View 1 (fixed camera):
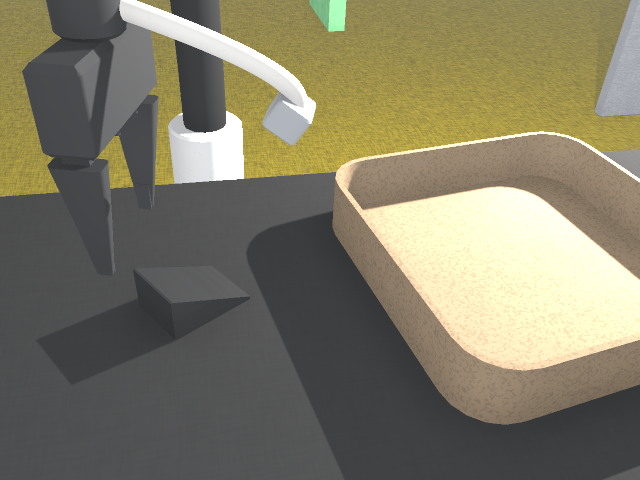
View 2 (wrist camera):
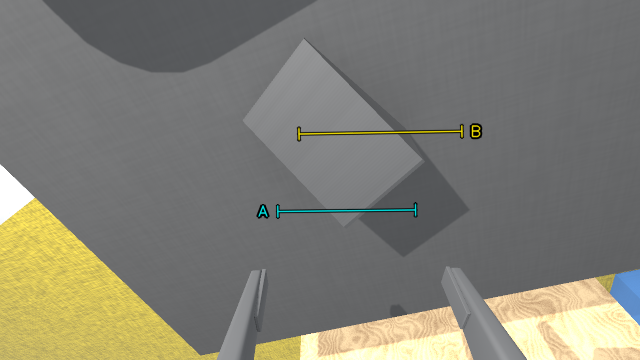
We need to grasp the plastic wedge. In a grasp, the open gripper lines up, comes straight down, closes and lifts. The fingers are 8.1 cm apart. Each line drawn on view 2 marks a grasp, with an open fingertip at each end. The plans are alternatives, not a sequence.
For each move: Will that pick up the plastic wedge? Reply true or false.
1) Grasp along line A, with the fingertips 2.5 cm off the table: false
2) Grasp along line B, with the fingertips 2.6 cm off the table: false
